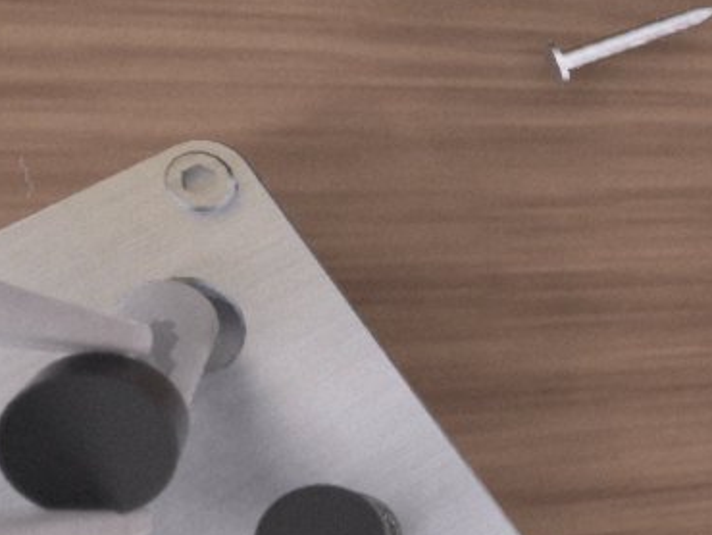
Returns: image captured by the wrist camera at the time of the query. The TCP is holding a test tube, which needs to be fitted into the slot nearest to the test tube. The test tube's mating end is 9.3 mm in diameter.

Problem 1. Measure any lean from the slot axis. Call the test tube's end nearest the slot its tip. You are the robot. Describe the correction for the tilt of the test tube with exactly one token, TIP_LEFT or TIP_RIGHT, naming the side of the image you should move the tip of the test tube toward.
TIP_RIGHT
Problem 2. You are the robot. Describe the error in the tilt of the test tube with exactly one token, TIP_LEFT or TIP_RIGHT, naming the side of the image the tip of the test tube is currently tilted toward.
TIP_LEFT
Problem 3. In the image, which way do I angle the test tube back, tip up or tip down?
Tip down
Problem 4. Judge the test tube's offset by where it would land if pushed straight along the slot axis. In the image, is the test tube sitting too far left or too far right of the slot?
Left
